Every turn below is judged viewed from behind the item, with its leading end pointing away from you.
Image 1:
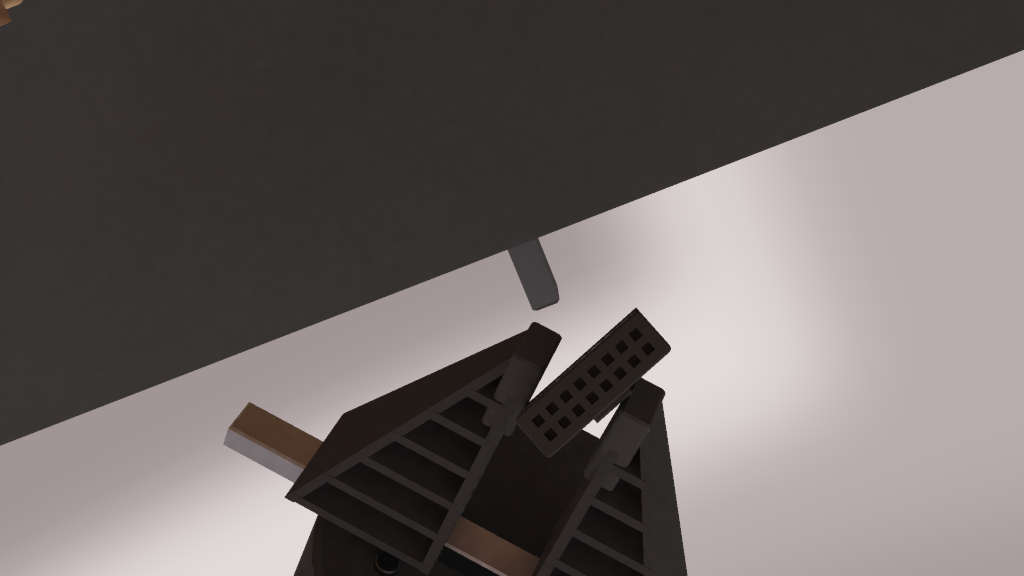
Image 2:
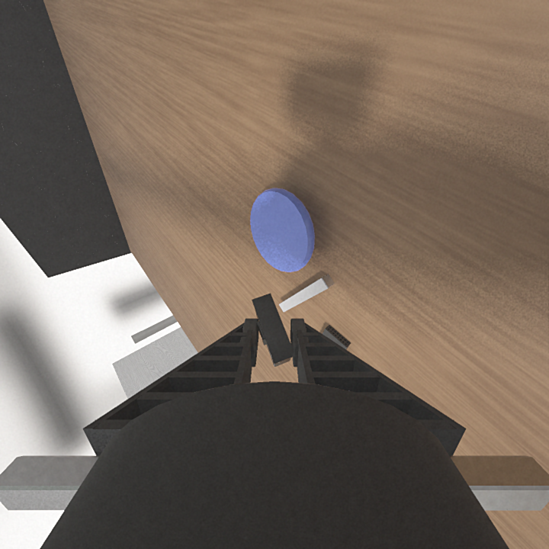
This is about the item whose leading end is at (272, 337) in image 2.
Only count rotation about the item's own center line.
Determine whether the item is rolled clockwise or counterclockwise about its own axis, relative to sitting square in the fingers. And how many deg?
Counterclockwise, 21°
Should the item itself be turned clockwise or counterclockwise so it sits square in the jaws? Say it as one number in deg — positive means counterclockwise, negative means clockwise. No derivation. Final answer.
-21
